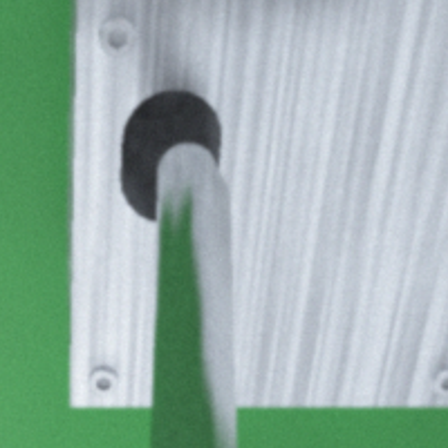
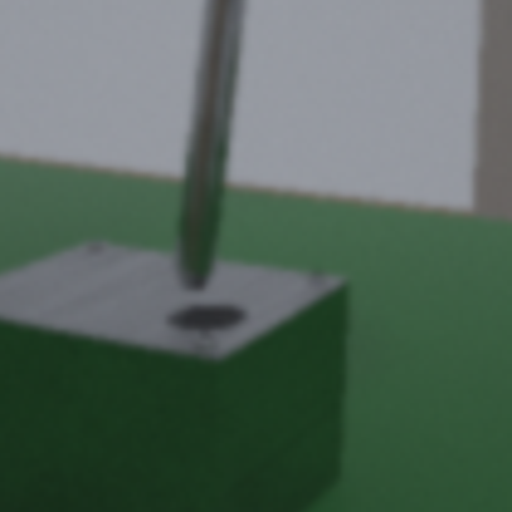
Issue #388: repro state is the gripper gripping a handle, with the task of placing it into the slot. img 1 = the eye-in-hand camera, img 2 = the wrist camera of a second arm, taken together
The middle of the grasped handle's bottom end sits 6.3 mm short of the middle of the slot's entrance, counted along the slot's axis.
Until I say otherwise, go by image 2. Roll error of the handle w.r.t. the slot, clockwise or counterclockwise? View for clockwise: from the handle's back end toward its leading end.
counterclockwise

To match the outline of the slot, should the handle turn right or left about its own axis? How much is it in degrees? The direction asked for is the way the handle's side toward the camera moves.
29.6° left
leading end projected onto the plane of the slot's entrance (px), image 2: (191, 316)

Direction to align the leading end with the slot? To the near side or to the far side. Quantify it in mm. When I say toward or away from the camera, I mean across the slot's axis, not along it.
0 mm
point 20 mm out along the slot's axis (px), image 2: (209, 219)
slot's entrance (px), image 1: (170, 159)

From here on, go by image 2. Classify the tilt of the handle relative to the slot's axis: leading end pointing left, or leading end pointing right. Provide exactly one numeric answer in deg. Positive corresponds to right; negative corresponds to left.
-5.7

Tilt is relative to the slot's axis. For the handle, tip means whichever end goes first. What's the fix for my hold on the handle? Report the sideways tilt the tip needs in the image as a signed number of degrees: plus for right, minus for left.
5.7°

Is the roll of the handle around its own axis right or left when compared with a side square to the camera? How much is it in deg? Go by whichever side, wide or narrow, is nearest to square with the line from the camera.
Unclear from this view: somewhere between 12.0° left and 23.0° right. I'd look again from closer, or from another side.
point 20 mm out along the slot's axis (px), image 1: (179, 226)
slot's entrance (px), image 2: (207, 317)
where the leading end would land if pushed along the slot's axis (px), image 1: (191, 150)
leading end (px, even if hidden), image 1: (194, 170)
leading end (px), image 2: (191, 286)

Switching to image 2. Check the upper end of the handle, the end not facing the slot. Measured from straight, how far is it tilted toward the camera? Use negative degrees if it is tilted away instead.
-2.9°

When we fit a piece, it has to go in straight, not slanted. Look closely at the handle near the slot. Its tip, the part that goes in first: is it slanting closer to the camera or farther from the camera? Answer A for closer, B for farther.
A
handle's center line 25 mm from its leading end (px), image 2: (206, 163)
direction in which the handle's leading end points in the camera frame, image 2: [-0.12, 0.99, 0.04]
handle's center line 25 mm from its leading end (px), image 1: (194, 274)

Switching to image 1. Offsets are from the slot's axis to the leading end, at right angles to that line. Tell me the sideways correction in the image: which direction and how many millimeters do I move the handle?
Left, 3 mm

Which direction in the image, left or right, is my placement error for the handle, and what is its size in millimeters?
Right, 3 mm

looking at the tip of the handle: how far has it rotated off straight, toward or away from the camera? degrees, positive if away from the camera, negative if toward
-4.3°

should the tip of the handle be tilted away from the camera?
yes
